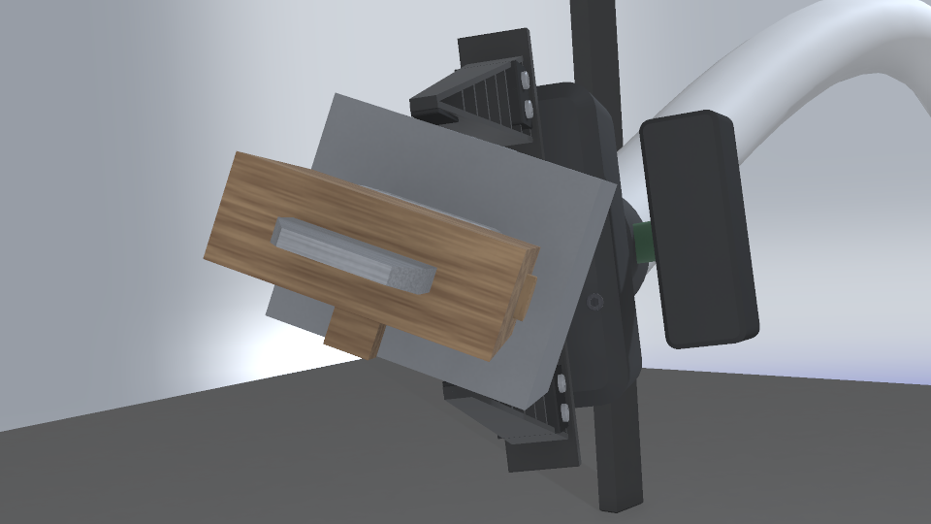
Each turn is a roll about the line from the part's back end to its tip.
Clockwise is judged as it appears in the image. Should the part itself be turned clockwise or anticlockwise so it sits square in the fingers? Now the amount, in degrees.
anticlockwise, 26°

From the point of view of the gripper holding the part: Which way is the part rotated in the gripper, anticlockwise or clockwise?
anticlockwise

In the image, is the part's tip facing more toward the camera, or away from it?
toward
